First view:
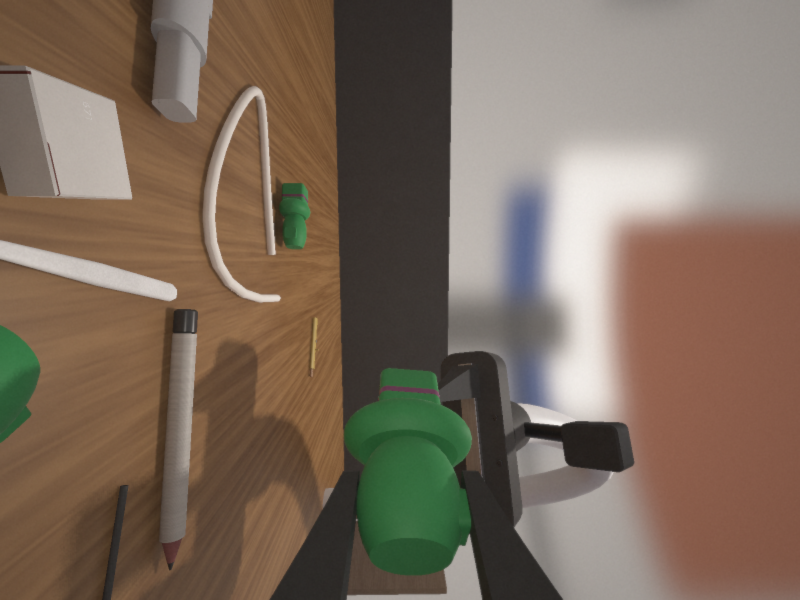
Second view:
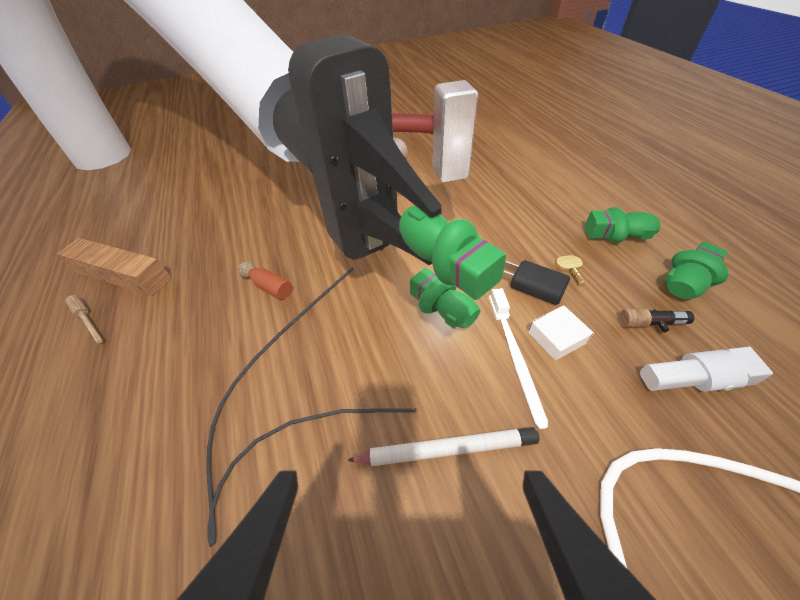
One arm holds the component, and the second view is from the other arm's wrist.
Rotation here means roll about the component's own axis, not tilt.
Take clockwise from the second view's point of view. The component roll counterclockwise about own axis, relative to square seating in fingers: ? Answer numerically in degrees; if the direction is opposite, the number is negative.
5
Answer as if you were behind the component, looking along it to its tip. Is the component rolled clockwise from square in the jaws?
yes
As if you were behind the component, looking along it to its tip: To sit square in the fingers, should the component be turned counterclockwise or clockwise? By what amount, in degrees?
counterclockwise, 5 degrees
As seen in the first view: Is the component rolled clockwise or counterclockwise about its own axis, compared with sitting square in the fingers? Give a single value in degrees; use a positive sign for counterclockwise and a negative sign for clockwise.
-5
